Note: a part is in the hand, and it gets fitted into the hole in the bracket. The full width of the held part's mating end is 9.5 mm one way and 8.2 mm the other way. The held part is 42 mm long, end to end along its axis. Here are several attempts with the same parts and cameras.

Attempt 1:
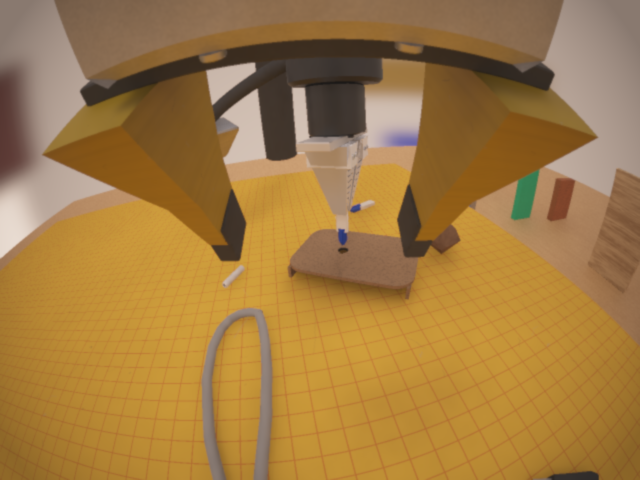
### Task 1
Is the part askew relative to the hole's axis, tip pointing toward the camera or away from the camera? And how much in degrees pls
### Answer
0 degrees
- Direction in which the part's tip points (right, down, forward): [0.07, 0.87, 0.48]

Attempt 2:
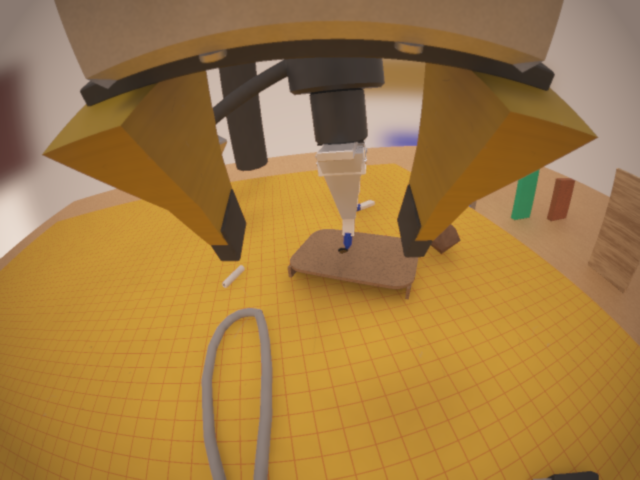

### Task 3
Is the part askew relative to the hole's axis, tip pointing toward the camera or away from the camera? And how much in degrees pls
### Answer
Toward, 2 degrees
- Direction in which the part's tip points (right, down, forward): [0.00, 0.89, 0.46]

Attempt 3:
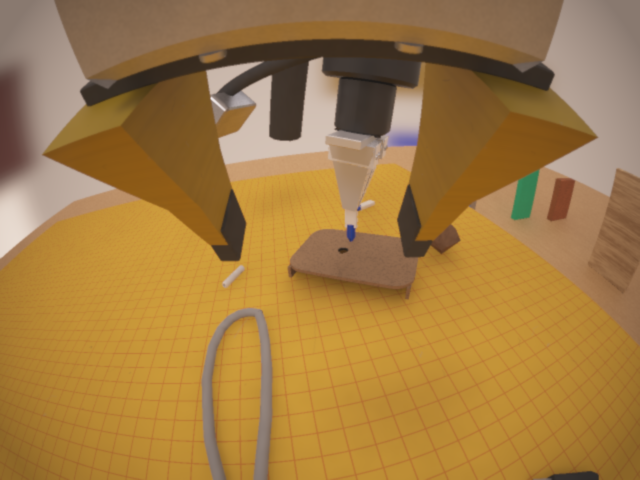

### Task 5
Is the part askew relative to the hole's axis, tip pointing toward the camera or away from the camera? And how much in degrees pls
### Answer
Toward, 3 degrees
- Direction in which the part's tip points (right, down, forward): [0.05, 0.90, 0.44]

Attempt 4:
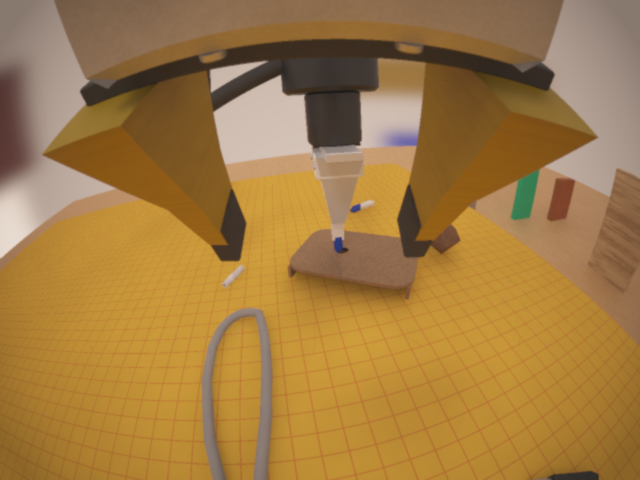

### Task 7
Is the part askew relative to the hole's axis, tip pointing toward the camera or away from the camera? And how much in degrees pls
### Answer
0 degrees
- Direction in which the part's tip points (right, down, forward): [0.07, 0.87, 0.48]

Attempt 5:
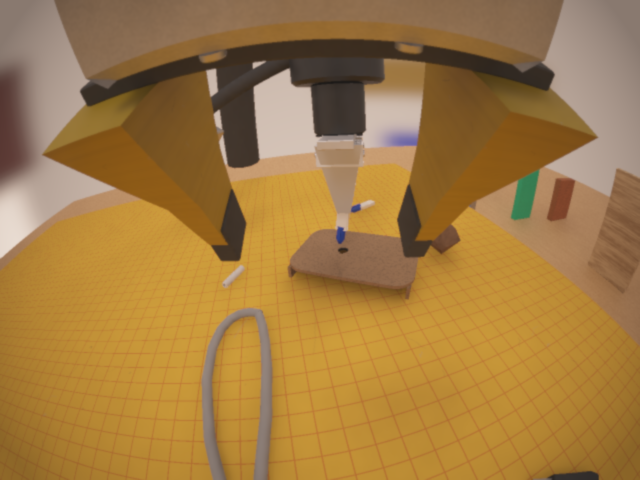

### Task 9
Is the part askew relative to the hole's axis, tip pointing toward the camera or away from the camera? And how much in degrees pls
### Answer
Toward, 4 degrees
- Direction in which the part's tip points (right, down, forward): [-0.08, 0.90, 0.43]

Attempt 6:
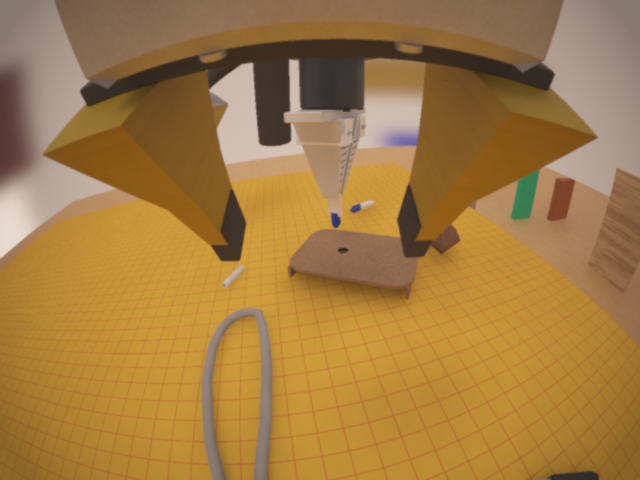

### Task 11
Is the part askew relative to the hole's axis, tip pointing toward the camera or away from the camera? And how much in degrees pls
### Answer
Away, 14 degrees
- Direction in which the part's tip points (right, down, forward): [0.10, 0.73, 0.67]

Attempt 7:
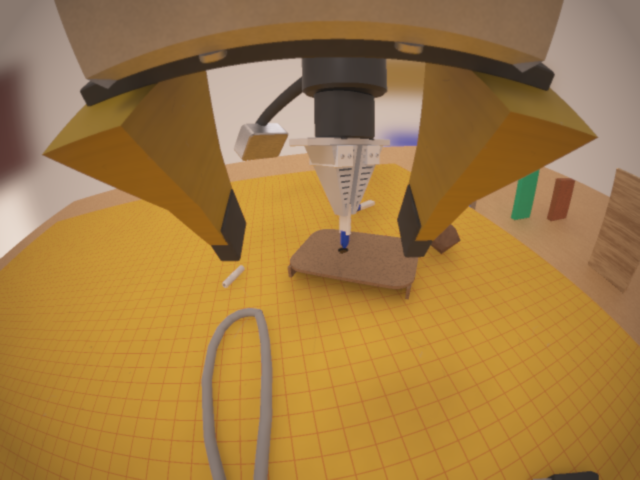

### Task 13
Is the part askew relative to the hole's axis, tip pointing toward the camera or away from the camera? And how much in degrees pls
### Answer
Toward, 9 degrees
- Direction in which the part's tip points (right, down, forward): [0.02, 0.94, 0.35]

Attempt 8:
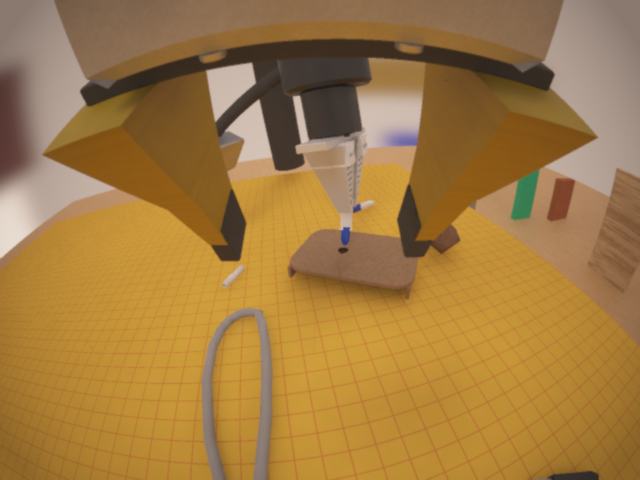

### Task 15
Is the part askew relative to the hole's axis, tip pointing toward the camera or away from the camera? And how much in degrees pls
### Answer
Toward, 18 degrees
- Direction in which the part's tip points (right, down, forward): [-0.04, 0.98, 0.20]
